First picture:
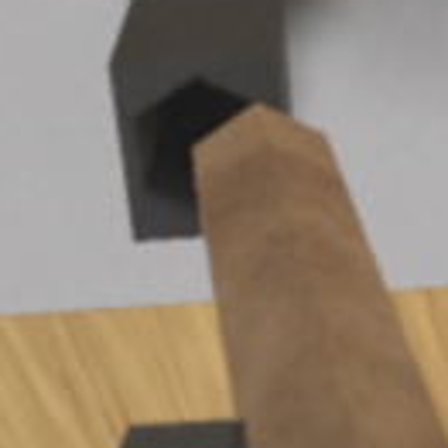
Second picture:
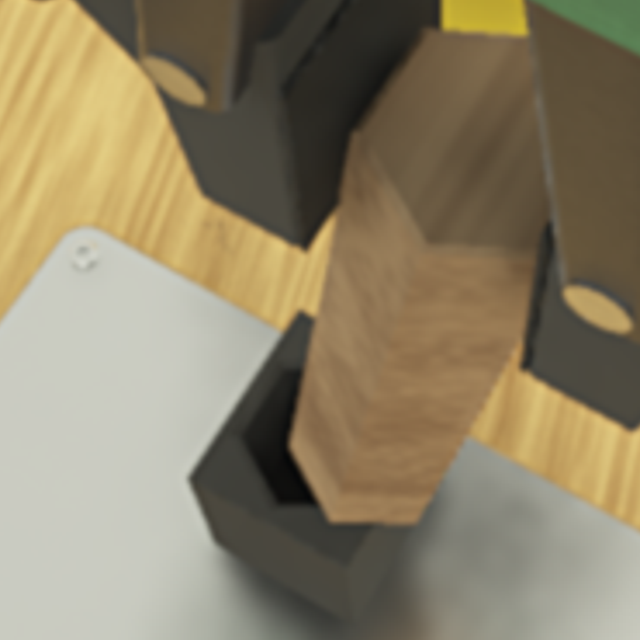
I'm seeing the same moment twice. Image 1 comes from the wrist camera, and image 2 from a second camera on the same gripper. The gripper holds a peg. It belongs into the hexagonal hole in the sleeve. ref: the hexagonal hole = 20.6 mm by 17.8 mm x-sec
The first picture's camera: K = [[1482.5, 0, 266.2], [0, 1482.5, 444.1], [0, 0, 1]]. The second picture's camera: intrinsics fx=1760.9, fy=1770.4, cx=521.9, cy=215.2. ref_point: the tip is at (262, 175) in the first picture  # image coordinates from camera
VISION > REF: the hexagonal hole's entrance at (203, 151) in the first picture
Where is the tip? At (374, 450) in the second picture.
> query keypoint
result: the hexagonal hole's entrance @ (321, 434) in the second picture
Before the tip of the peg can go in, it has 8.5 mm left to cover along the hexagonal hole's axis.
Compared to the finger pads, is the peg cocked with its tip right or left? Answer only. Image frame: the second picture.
Left

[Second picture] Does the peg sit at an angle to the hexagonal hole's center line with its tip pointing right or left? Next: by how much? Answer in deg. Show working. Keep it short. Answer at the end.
Tip at (374, 450)
50 mm back along its center line: (422, 324)
If it were straight, that would be at (364, 295)
The difference has a component of 54.8 px right
At about 10.61 px/mm, that's 54.8 / 10.61 = 5.2 mm
Its rear end leans asin(5.2 / 50) = 6° that way, so its tip points left
Answer: Left, 6°

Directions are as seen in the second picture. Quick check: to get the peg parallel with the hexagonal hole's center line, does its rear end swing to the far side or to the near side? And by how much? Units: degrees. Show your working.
Tip at (374, 450)
50 mm back along its center line: (422, 324)
If it were straight, that would be at (364, 295)
The difference has a component of 34.4 px to the near side
At about 9.93 px/mm, that's 34.4 / 9.93 = 3.5 mm
Its rear end leans asin(3.5 / 50) = 4° that way, so its tip points to the far side
Answer: Far side, 4°

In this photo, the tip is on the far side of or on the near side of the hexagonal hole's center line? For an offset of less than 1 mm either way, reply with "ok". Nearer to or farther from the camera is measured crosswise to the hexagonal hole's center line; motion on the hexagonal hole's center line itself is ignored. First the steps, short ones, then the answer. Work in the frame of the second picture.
The second picture: tip at (374, 450), hexagonal hole at (321, 434)
The first picture: tip at (262, 175), hexagonal hole at (203, 151)
Let g be the gap along the axis, d the offset away from the second picture's camera, and s the offset to the right in the second picture
s ≈ 6.2 mm
In the second picture it looks -3.0 mm out along the axis: 0.3 g + 0.95 d - 0.04 s = -3.0
In the first picture it looks 1.7 mm out along the axis: 0.37 g - 0.57 d - 0.73 s = 1.7
Solving: g = 8.3 mm, d = -5.5 mm
Answer: Near side

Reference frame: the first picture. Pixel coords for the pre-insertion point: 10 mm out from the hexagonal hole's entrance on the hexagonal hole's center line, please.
(198, 179)

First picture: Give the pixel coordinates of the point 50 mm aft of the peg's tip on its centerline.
(309, 349)

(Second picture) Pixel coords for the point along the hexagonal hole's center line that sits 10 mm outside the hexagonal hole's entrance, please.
(317, 409)

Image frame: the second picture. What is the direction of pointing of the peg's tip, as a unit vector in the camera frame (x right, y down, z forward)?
[-0.17, 0.36, 0.92]

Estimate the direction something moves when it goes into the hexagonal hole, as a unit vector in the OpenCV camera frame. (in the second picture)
[-0.06, 0.41, 0.91]

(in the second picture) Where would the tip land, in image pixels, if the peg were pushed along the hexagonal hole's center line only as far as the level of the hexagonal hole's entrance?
(375, 470)

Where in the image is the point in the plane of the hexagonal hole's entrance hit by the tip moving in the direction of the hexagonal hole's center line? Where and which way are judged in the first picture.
(263, 151)
